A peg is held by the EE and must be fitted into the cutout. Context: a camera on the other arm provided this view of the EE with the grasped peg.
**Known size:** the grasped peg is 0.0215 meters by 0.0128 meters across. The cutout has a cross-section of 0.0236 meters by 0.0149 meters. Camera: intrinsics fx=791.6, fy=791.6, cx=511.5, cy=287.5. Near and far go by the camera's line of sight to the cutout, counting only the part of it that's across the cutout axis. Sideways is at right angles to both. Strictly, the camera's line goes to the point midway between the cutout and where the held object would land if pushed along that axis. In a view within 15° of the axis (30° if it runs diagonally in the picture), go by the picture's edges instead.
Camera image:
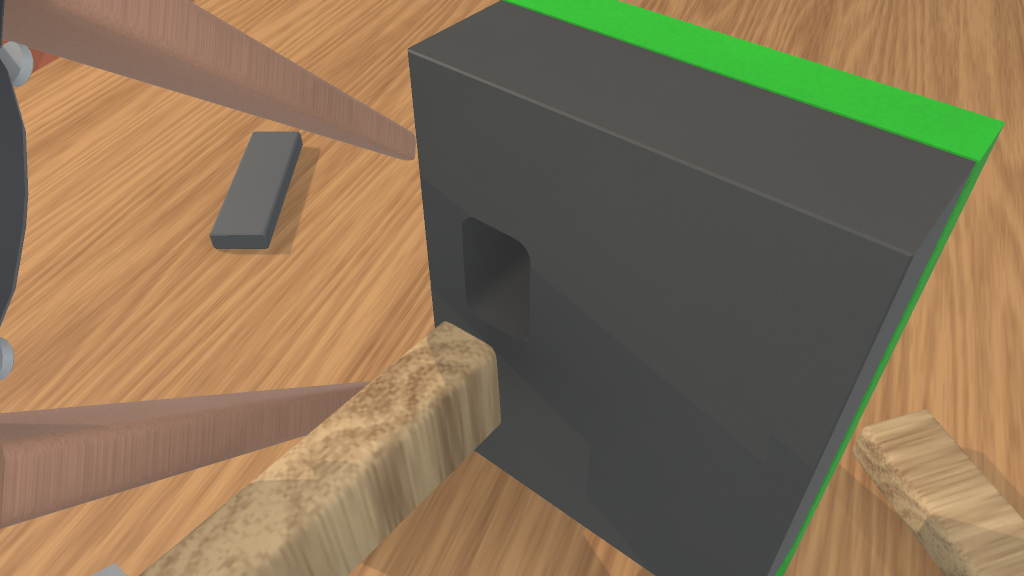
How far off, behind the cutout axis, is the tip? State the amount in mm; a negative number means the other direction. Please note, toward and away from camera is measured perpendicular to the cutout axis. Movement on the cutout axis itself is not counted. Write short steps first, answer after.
Tip at (473, 372), cutout at (496, 281)
Gap along the axis ≈ 8.0 mm
Pushed straight in, it lands at (501, 347)
Its miss has a component of 39.1 px away from the viewer
Scale that way ≈ 2.97 px/mm
Offset = 39.1 / 2.97 = 13.2 mm
Answer: 13.2
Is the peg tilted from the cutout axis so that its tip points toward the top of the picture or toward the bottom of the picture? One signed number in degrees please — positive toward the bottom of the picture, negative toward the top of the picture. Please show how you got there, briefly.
Tip at (473, 372)
30 mm back along its center line: (351, 484)
If it were straight, that would be at (351, 483)
The difference has a component of 0.8 px toward the bottom of the picture
At about 6.22 px/mm, that's 0.8 / 6.22 = 0.1 mm
Its tail end leans asin(0.1 / 30) = 0° that way
Answer: 0
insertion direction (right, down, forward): [0.63, -0.53, 0.57]
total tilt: 1°
